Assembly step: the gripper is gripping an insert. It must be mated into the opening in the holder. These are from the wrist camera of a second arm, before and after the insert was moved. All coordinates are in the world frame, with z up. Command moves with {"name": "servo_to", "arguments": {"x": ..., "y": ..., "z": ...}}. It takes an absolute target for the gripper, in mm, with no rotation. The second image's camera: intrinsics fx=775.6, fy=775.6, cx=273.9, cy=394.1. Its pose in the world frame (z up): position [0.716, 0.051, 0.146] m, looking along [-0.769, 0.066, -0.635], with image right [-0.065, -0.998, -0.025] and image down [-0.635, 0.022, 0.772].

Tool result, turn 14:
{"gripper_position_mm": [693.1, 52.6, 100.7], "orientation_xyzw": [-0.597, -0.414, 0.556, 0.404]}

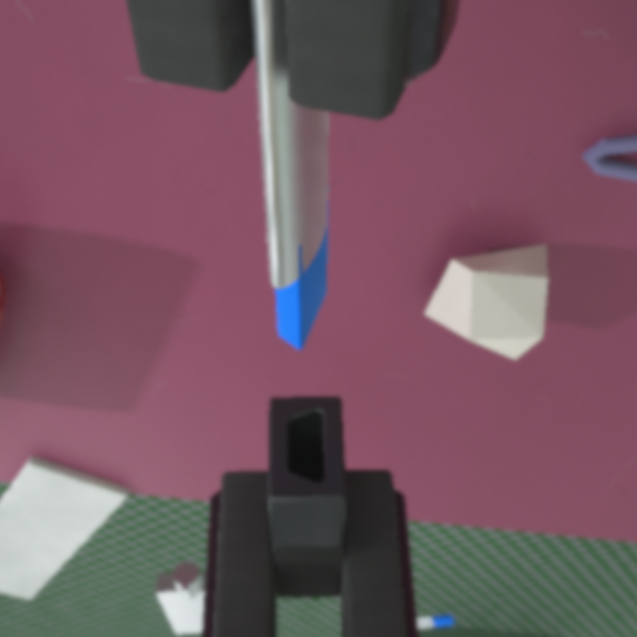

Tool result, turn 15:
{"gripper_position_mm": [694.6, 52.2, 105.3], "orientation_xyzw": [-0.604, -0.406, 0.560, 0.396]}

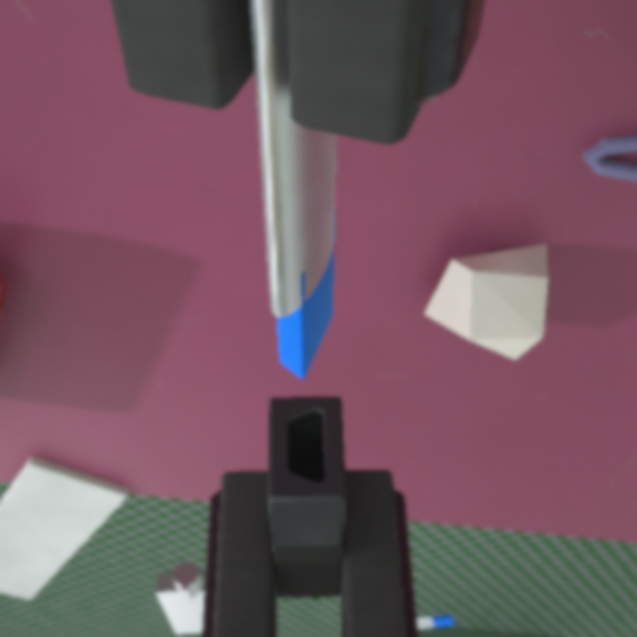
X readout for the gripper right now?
694.6
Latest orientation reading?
[-0.604, -0.406, 0.560, 0.396]
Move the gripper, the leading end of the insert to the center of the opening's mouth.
{"name": "servo_to", "arguments": {"x": 680.3, "y": 52.6, "z": 104.9}}
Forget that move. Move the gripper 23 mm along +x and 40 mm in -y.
{"name": "servo_to", "arguments": {"x": 717.6, "y": 12.2, "z": 105.3}}
